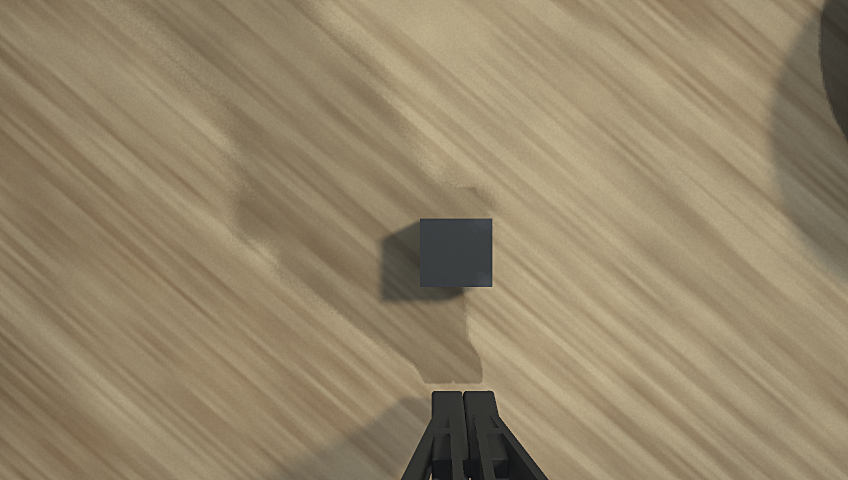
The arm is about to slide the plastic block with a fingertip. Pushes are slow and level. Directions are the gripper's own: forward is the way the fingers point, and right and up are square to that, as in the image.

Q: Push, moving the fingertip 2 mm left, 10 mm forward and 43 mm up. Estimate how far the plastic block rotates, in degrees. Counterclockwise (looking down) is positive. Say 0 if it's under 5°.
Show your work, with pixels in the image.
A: The push goes from (462, 401) to (457, 276).
In the image, it goes mostly up.
The center of mass is at (455, 251).
The push's line passes through the center of mass.
Pushing up, through the center of mass, slides it with almost no turn.
Answer: 0

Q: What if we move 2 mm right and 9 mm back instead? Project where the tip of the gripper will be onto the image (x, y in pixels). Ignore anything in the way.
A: (470, 416)
